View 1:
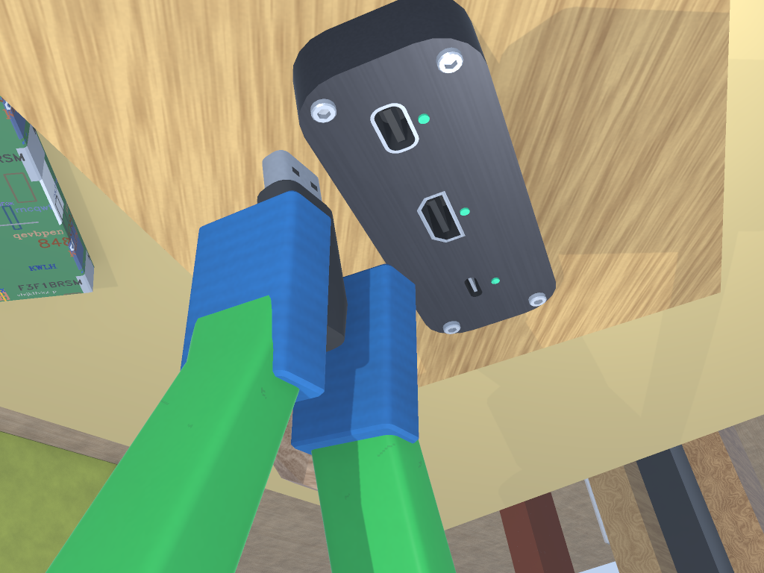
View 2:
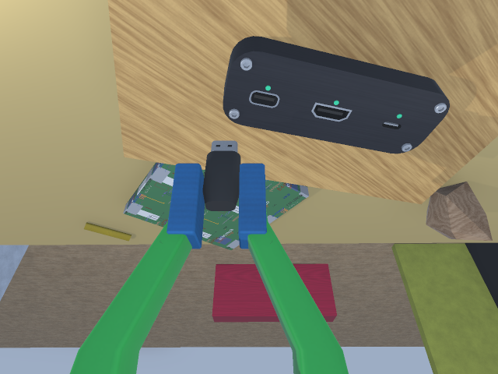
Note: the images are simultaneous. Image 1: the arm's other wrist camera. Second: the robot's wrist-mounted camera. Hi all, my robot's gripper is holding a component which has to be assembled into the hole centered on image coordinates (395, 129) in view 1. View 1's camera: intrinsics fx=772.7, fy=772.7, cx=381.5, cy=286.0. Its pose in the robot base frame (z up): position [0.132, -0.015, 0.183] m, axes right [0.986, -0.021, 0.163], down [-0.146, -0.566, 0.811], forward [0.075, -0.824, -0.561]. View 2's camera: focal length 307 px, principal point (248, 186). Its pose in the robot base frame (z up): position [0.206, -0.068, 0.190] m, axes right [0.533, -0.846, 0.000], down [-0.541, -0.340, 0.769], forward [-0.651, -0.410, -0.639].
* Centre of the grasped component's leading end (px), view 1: (290, 170)
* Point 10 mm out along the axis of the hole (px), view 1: (405, 170)
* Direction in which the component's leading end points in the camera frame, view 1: [-0.16, -0.81, 0.56]
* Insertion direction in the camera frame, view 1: [-0.16, -0.81, 0.56]
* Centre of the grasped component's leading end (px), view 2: (224, 144)
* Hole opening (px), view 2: (264, 99)
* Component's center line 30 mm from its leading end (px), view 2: (220, 204)
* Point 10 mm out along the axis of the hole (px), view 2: (265, 114)
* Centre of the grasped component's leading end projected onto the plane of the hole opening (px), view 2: (226, 123)
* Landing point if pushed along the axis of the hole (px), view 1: (283, 113)
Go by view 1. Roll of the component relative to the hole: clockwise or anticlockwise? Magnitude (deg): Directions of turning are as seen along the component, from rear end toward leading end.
Anticlockwise, 13°
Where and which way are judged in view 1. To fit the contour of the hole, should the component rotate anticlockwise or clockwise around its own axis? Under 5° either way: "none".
Clockwise
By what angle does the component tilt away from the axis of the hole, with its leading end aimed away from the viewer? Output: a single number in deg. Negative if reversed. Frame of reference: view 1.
0
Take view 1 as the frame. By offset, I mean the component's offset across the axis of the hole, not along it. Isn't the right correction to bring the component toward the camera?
No
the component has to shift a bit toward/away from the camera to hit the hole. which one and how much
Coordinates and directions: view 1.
away, 8.2 mm
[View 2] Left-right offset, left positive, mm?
15.5 mm
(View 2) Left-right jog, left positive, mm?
-15.5 mm
